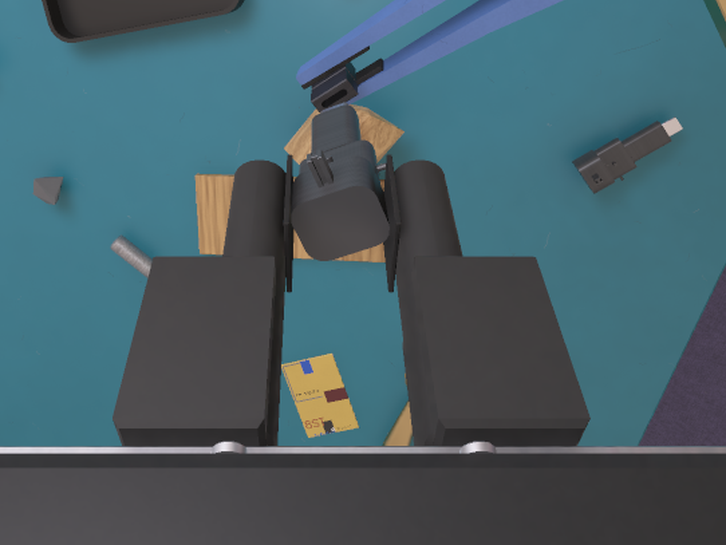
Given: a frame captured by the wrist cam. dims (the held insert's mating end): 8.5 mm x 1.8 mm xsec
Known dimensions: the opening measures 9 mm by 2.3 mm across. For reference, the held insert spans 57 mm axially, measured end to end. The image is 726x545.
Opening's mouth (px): (334, 98)
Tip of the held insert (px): (334, 108)
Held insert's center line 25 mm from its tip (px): (336, 151)
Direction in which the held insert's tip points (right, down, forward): [0.00, -0.46, 0.89]
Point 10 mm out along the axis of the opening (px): (334, 111)
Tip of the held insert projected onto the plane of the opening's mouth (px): (334, 98)
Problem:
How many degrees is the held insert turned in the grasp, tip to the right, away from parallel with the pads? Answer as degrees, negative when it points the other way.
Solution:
0
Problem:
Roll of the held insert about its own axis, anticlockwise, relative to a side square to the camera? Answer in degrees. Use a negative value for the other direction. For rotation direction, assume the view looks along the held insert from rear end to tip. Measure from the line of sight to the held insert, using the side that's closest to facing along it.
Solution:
19
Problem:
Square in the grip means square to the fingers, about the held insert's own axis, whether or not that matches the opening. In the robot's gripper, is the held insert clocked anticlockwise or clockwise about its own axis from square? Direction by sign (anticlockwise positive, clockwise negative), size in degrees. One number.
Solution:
22
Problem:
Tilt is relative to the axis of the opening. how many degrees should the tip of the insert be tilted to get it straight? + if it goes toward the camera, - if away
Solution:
-2°
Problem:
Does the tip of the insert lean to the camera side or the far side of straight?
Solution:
It leans to the camera side, by 2°.
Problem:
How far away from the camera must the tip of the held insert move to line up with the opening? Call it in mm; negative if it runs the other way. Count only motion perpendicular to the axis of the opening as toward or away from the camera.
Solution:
0.0
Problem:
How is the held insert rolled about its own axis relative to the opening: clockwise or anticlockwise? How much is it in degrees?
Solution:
13 degrees clockwise
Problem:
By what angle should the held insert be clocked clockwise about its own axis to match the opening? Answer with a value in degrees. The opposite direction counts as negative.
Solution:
-13
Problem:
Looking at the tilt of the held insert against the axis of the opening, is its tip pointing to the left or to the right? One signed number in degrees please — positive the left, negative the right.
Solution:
1
